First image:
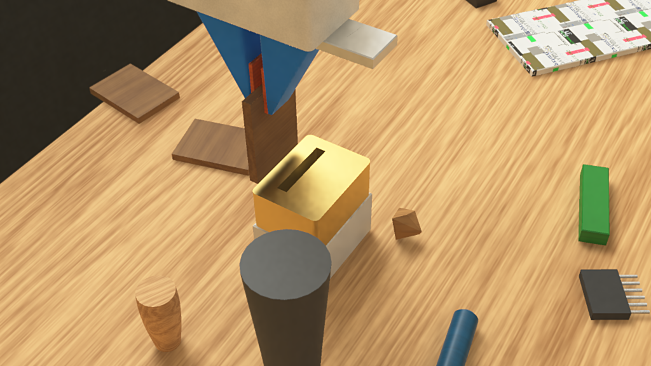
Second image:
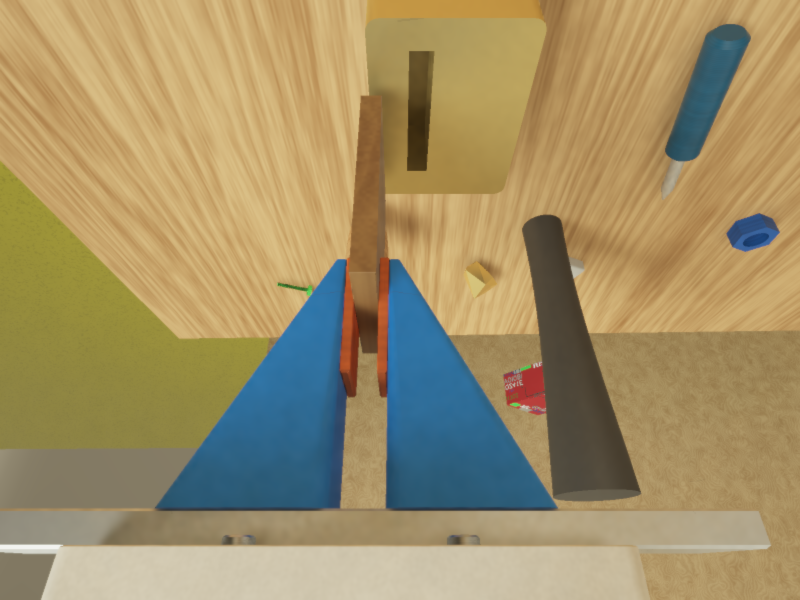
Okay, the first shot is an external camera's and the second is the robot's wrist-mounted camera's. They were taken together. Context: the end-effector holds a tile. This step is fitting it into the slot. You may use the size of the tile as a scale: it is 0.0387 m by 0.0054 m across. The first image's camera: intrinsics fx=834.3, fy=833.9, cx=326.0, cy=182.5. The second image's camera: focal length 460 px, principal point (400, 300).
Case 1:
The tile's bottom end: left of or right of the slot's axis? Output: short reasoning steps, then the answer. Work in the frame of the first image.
Leading end at (274, 162), slot at (301, 169)
Gap along the axis ≈ 5.3 mm
Pushed straight in, it lands at (275, 169)
Its miss has a component of 26.9 px left
Scale that way ≈ 1.79 px/mm
Offset = 26.9 / 1.79 = 15.0 mm
Answer: Left
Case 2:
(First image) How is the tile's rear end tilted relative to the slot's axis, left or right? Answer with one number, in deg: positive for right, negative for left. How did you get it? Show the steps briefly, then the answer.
Leading end at (274, 162)
30 mm back along its center line: (271, 120)
If it were straight, that would be at (271, 120)
The difference has a component of 0.0 px right
At about 1.89 px/mm, that's 0.0 / 1.89 = 0.0 mm
Its rear end leans asin(0.0 / 30) = 0° that way
Answer: 0
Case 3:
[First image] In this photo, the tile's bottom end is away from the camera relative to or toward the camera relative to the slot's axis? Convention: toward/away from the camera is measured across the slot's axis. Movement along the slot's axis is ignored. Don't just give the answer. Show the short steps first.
The first image: leading end at (274, 162), slot at (301, 169)
The second image: leading end at (374, 154), slot at (419, 118)
Let g be the gap along the axis, d the offset away from the first image's camera, and s the offset to the right in the first image
s ≈ -15.0 mm
In the first image it looks 4.5 mm out along the axis: 0.73 g + 0.68 d + 0.01 s = 4.5
In the second image it looks 9.0 mm out along the axis: 0.61 g - 0.66 d - 0.43 s = 9.0
Solving: g = 5.4 mm, d = 1.1 mm
Answer: Away
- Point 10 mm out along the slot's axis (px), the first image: (301, 155)
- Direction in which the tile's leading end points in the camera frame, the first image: [0.01, 0.72, 0.69]
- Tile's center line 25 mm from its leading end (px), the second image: (372, 219)
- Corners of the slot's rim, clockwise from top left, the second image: (409, 50), (434, 50), (426, 171), (407, 171)
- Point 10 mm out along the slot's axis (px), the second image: (419, 142)
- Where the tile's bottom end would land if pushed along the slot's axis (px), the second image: (375, 141)
